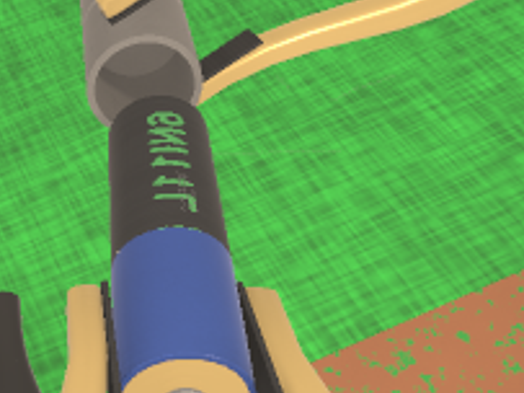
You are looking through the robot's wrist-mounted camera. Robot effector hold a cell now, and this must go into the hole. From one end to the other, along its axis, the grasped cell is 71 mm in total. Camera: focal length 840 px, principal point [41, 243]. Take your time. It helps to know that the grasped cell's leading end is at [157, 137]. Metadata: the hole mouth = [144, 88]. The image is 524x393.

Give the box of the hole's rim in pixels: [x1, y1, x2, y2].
[94, 42, 194, 130]
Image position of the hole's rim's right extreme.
[194, 78]
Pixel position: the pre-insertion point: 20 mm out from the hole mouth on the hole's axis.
[153, 139]
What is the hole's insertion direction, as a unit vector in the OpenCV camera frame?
[0.00, -0.65, 0.76]
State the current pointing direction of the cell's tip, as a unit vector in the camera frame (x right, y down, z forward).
[0.05, -0.65, 0.75]
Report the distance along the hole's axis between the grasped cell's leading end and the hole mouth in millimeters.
12.1 mm
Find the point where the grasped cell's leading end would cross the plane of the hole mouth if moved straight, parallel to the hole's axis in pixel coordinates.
[152, 107]
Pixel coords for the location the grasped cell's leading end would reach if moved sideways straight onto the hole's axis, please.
[149, 118]
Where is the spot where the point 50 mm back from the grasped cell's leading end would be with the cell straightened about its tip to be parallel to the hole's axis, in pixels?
[188, 306]
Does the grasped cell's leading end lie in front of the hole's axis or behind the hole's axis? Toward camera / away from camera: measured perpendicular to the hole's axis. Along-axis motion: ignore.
behind
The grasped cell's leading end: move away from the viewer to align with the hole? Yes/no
no
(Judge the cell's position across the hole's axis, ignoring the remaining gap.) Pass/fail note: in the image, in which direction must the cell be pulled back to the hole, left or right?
Left
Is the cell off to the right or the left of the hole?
It's off to the right.
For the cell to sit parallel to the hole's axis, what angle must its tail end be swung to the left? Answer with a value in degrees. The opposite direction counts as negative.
-2
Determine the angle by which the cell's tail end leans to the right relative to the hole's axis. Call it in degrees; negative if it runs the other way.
-2
